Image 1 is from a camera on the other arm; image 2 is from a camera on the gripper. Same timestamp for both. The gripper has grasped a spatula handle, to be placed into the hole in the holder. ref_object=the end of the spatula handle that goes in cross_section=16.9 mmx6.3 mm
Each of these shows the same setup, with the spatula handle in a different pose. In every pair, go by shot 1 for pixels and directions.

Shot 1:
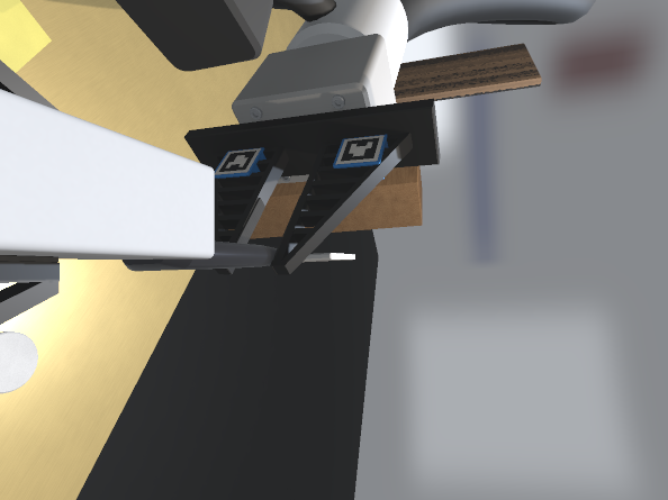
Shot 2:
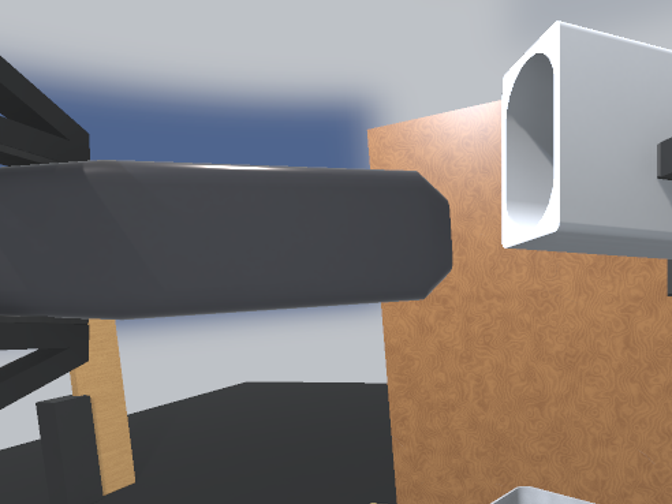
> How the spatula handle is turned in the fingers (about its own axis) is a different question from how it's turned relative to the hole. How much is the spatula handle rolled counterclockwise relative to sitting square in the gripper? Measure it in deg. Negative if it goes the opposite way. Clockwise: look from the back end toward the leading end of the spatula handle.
-2

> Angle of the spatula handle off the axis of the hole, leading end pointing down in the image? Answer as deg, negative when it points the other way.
1

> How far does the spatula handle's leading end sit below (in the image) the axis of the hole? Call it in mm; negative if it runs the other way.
7

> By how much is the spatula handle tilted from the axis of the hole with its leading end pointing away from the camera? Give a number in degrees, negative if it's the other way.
-5

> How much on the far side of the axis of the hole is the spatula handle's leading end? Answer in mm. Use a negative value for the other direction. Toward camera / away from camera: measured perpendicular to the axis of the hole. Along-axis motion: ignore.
11
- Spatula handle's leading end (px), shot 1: (142, 254)
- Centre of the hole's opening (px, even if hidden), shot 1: (150, 215)
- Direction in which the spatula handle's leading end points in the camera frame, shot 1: [-0.22, 0.02, -0.98]
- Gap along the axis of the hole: 9 mm

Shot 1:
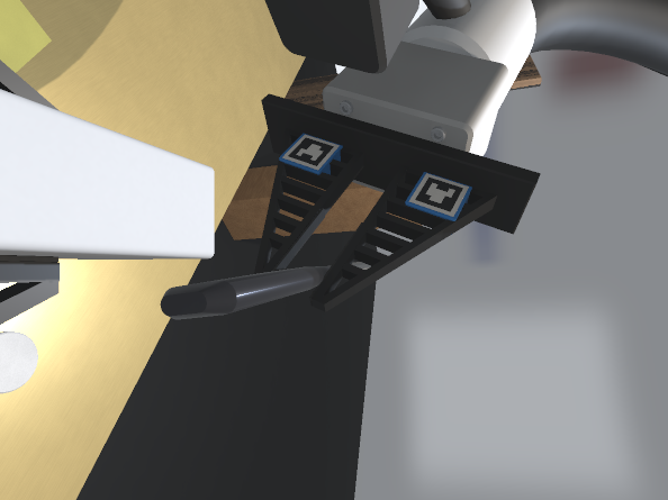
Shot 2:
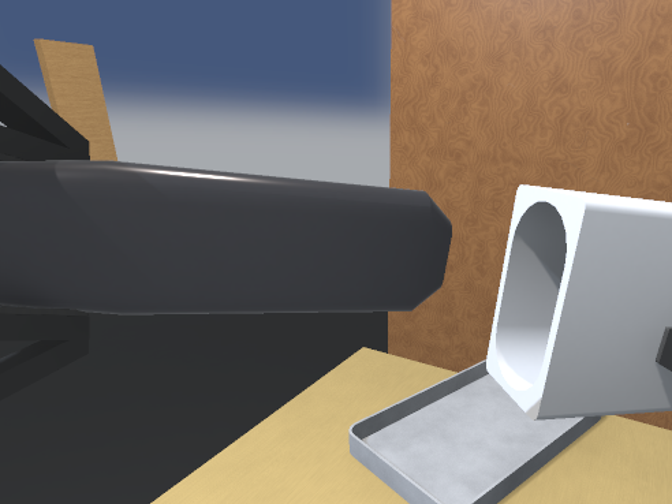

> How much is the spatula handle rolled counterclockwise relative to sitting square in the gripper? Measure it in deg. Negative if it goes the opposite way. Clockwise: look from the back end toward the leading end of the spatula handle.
-29

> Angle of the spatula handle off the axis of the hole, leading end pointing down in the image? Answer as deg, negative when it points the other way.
4

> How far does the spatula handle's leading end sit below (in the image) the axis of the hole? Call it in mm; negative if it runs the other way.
15

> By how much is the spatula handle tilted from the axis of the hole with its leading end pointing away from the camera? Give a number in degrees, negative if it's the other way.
0

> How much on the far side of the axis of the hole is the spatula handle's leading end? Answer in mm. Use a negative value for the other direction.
-2
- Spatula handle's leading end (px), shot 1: (183, 304)
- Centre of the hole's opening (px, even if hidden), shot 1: (150, 215)
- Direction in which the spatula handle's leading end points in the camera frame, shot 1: [-0.30, 0.08, -0.95]
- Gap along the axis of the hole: 6 mm

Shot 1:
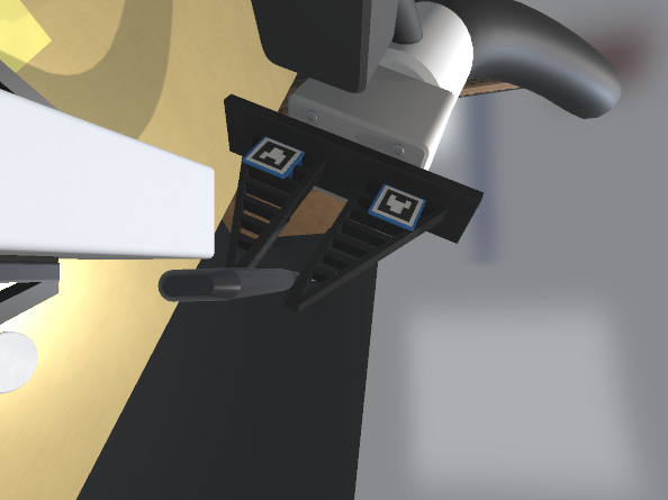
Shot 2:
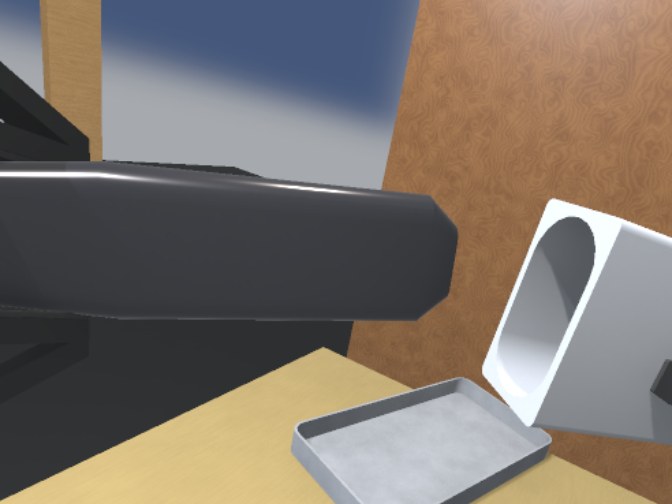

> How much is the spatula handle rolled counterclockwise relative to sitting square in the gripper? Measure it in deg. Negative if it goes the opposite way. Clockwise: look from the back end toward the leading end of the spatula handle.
-25

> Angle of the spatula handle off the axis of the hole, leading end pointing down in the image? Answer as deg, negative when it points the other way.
-1

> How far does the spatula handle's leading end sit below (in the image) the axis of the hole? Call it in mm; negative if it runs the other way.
12

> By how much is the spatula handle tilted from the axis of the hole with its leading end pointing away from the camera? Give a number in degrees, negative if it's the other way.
-12

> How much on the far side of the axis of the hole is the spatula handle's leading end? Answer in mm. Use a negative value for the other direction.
-1
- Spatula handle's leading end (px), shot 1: (187, 285)
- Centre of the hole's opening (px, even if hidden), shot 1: (150, 215)
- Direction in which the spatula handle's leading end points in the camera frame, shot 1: [-0.11, 0.00, -0.99]
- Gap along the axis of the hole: 8 mm

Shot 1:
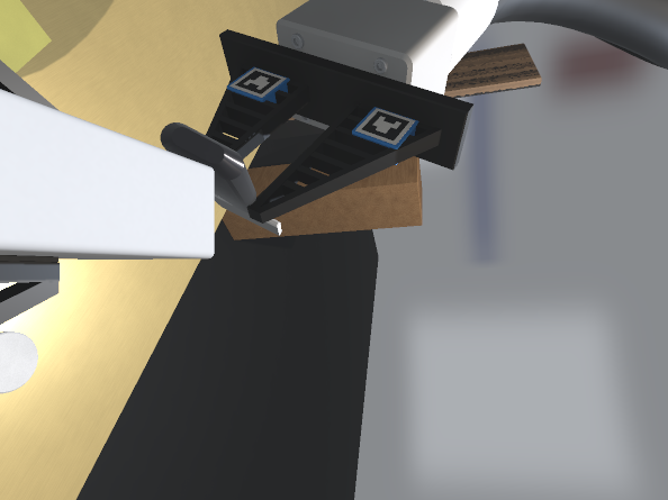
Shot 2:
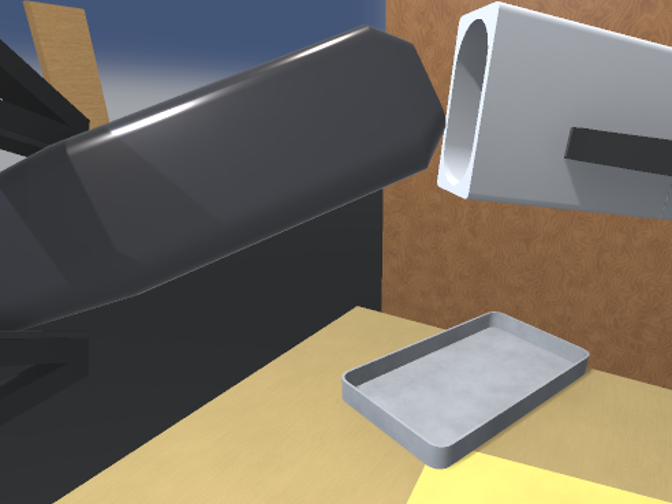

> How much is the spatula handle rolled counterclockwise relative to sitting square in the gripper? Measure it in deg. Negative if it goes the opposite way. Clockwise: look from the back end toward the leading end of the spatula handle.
0

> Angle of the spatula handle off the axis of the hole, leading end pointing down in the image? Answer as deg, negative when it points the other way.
-8

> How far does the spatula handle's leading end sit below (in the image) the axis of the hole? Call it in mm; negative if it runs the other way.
-14

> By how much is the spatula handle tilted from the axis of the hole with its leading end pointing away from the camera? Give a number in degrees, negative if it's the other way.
-27
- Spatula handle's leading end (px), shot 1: (198, 145)
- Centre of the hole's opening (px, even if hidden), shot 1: (150, 215)
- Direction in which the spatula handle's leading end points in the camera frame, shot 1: [0.18, 0.00, -0.98]
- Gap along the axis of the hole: 10 mm

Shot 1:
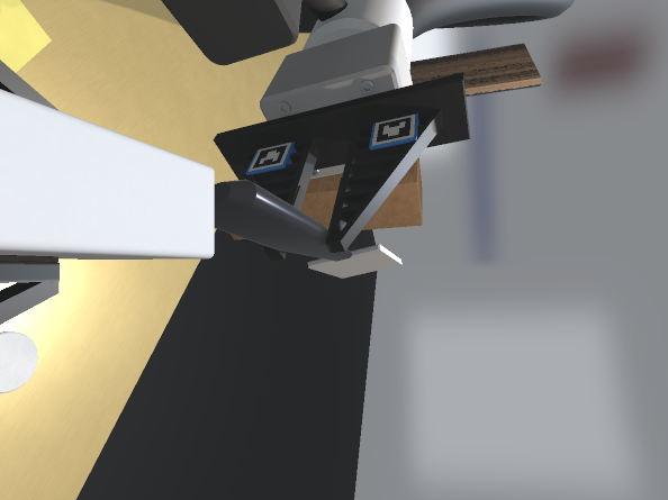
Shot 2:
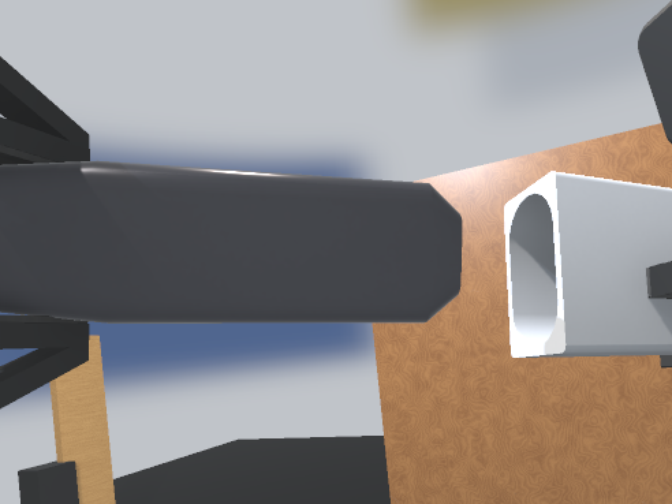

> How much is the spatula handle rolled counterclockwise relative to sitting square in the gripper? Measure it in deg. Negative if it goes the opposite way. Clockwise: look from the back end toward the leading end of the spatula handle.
-7

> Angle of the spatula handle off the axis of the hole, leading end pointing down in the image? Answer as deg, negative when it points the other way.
-7

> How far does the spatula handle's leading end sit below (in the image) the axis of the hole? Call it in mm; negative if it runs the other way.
-6

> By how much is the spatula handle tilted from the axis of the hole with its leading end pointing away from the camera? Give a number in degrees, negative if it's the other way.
2

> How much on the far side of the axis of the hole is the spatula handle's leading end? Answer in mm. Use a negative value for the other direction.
1
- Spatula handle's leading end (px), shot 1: (208, 195)
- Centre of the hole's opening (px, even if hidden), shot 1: (150, 215)
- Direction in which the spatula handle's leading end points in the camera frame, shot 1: [-0.31, -0.13, -0.94]
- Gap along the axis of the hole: 14 mm
